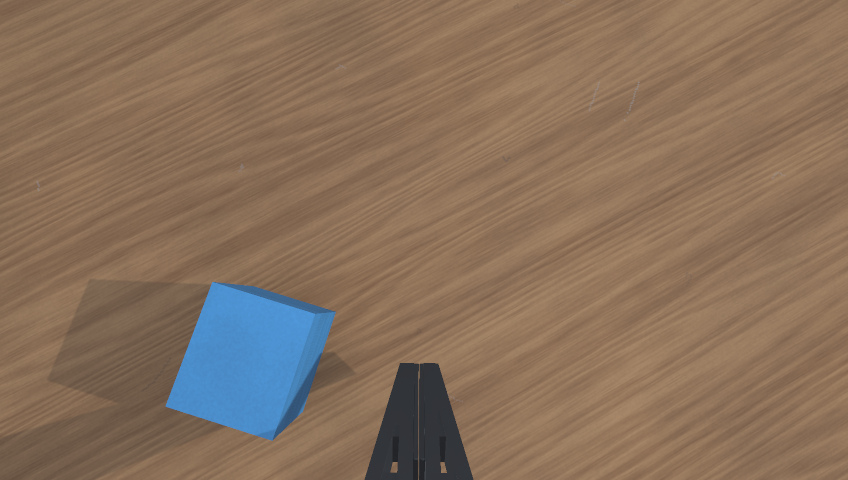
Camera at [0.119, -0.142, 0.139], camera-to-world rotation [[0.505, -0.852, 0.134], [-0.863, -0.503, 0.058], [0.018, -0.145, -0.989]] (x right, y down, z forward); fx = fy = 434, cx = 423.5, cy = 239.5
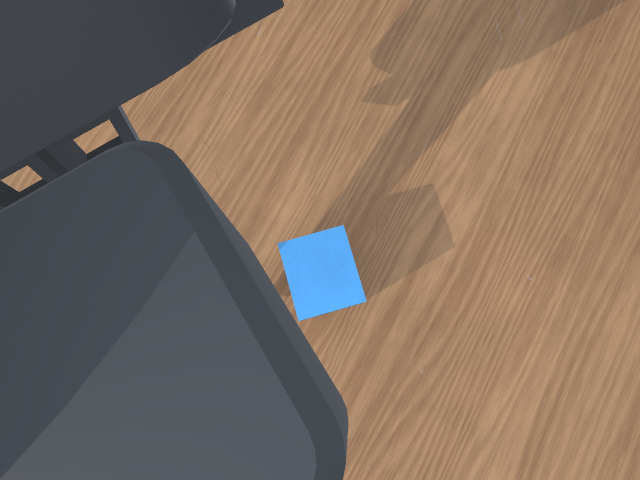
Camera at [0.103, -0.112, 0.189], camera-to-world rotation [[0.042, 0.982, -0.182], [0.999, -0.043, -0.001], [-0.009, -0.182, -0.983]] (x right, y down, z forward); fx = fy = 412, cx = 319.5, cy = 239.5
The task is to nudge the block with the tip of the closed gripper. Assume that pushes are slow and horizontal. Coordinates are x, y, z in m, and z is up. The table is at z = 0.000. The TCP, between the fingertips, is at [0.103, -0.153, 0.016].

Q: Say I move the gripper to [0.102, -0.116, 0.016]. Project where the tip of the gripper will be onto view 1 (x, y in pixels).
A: [302, 309]

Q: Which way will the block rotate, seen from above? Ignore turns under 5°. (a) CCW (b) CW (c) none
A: a
